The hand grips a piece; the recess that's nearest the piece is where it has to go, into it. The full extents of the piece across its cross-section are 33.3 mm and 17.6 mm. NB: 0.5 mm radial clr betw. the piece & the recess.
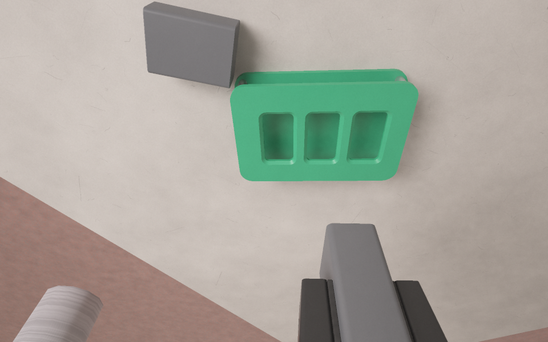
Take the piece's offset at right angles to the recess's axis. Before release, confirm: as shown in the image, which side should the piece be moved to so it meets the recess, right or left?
Left
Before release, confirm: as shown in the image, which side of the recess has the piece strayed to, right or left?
Right
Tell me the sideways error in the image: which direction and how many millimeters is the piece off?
Right, 1.0 mm
